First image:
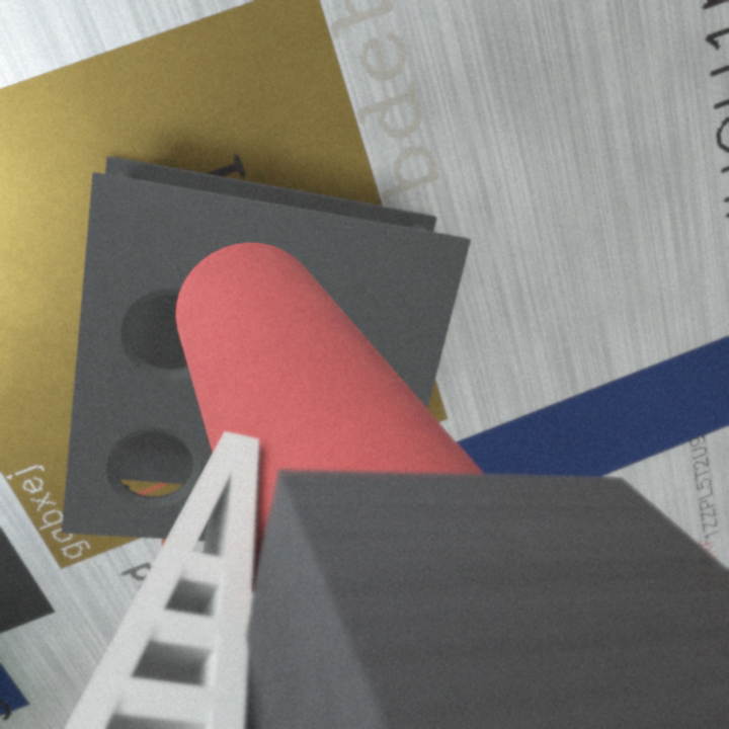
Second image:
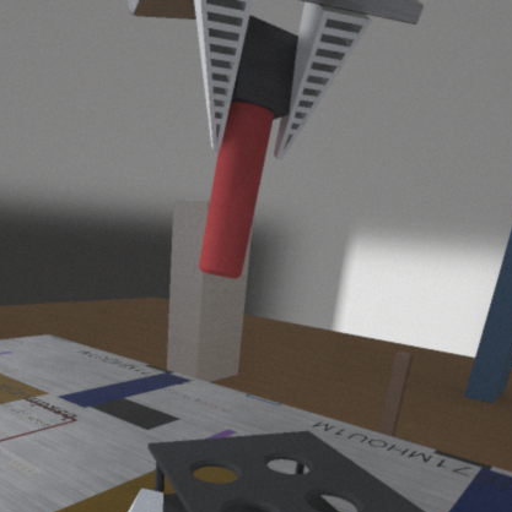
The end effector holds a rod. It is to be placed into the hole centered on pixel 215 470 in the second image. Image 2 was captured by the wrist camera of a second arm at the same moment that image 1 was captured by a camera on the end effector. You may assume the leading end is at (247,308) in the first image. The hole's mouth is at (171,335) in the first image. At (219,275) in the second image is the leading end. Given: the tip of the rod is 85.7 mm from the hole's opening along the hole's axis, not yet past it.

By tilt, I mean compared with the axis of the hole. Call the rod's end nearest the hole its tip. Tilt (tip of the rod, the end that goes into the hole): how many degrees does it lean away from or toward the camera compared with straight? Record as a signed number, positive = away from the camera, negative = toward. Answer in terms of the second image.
-2°
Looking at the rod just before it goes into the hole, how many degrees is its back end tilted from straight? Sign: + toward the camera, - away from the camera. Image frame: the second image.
-2°
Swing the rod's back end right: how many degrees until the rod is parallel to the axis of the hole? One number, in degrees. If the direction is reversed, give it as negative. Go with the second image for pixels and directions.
-7
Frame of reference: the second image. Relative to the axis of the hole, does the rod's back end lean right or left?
right
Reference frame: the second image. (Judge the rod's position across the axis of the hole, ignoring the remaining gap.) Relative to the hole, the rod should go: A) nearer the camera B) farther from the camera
A
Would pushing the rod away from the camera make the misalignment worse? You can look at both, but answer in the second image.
Yes
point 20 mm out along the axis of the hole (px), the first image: (168,363)
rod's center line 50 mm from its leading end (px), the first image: (343,486)
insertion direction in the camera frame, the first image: [-0.20, -0.37, 0.91]
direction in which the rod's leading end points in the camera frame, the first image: [-0.31, -0.39, 0.87]
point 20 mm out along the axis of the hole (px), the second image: (218,431)
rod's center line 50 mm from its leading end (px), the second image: (241,158)
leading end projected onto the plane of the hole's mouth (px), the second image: (206,440)
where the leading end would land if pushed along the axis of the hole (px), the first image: (226,205)
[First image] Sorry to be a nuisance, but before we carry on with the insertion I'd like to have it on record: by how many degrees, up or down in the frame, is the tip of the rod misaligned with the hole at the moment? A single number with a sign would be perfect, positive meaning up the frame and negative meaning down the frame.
+2°
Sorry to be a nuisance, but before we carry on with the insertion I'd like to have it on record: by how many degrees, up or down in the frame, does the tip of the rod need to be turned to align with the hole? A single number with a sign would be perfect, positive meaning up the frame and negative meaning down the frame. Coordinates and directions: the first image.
-2°
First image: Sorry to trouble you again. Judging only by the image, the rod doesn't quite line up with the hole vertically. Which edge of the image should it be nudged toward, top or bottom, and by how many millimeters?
Bottom, 33.4 mm
